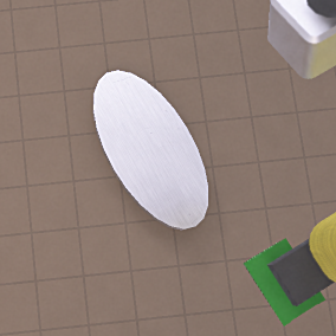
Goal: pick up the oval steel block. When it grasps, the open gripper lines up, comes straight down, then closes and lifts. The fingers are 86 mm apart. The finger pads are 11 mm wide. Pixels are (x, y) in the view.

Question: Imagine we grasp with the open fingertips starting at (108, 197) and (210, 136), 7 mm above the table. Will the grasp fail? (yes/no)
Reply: no
